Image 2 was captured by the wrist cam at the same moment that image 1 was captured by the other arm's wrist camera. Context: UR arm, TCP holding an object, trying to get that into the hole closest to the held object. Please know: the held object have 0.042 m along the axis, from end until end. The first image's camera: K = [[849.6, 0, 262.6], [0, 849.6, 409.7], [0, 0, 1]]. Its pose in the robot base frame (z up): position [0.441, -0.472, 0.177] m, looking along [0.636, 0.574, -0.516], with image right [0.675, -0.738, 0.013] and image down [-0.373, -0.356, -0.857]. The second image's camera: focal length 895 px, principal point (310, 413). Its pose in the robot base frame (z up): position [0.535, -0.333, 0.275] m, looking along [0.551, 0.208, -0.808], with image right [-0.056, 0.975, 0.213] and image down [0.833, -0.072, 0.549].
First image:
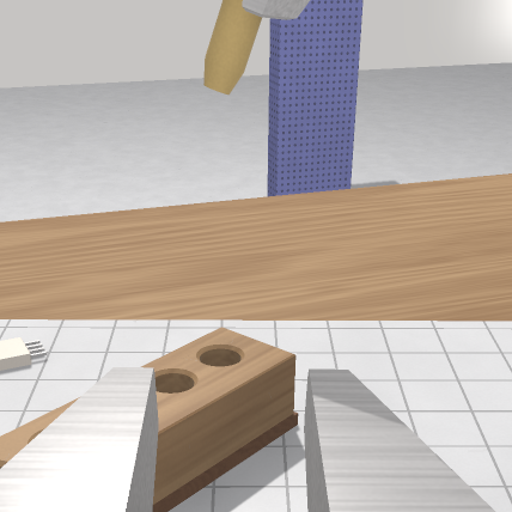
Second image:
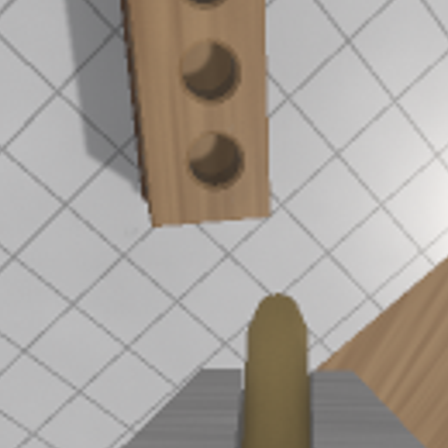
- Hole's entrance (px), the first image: (220, 355)
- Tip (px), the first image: (216, 89)
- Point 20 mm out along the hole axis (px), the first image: (219, 295)
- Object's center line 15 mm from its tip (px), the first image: (235, 31)
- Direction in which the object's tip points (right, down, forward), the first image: [-0.34, 0.85, 0.39]
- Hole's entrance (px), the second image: (215, 161)
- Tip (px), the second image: (278, 308)
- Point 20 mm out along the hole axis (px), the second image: (226, 189)
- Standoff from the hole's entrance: 78.2 mm
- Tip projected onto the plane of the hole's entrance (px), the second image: (220, 166)
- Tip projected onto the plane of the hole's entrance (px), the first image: (220, 352)

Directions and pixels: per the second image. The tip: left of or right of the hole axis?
Right

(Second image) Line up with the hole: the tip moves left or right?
Left

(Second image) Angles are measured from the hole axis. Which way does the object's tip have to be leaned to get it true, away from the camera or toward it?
Away

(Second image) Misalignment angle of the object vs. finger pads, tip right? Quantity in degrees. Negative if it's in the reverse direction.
0

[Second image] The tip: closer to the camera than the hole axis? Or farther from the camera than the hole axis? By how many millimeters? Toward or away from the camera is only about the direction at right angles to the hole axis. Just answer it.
Farther, 1.8 mm

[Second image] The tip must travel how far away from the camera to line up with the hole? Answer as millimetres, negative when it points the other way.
-1.8

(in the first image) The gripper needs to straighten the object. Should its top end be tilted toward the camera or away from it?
toward

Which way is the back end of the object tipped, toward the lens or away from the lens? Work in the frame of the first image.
Away from the lens
